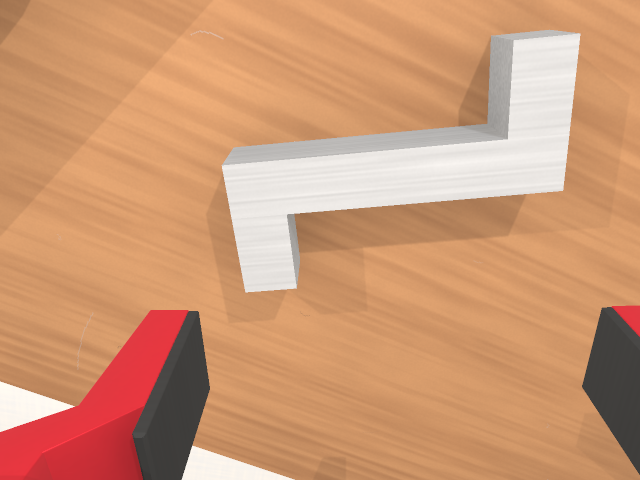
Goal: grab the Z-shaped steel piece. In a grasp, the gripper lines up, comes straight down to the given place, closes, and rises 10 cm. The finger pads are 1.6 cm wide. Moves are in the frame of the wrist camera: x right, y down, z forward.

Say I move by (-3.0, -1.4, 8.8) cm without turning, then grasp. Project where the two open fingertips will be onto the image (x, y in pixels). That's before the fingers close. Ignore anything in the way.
(176, 252) and (362, 250)

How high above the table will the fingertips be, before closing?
1.2 cm

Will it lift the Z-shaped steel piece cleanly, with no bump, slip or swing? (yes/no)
yes

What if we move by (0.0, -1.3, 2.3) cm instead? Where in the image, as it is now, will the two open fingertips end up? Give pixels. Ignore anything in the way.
(229, 266) and (531, 263)

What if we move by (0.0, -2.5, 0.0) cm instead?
(205, 197) and (590, 191)
